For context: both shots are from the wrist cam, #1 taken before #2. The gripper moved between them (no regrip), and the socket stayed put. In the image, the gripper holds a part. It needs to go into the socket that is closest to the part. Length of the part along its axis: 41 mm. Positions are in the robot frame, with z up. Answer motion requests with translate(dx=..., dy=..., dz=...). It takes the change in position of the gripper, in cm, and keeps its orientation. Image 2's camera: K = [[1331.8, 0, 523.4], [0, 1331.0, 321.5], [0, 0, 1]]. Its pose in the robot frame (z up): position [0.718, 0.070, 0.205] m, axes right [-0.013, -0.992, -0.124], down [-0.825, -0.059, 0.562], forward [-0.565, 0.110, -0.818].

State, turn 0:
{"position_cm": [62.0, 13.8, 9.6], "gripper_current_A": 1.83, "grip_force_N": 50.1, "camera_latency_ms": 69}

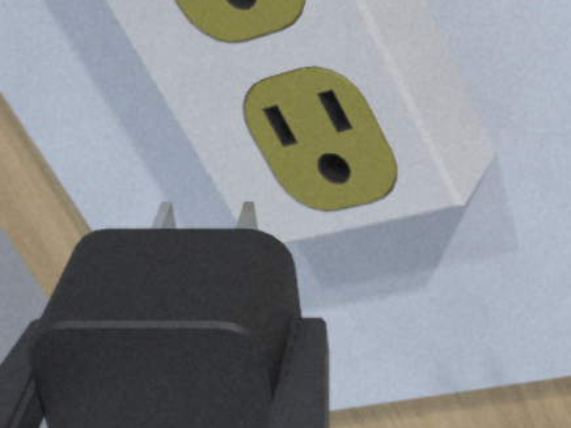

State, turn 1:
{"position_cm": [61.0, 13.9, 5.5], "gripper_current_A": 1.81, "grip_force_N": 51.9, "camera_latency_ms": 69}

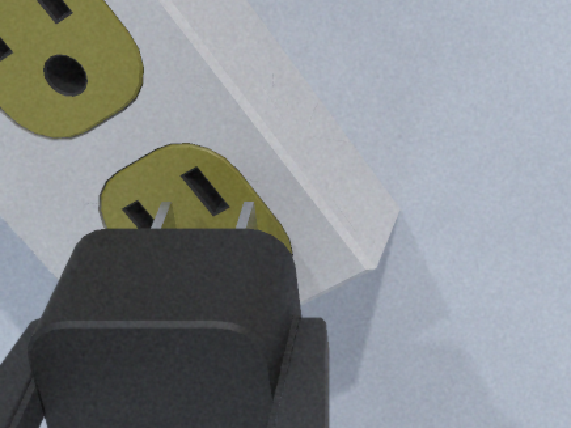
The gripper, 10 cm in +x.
translate(dx=10.0, dy=0.0, dz=0.0)

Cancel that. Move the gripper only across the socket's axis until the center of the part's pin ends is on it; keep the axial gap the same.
translate(dx=-0.1, dy=0.5, dz=0.0)

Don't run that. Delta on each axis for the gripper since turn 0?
[-1.0, 0.1, -4.1]

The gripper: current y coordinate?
13.9 cm

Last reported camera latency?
69 ms
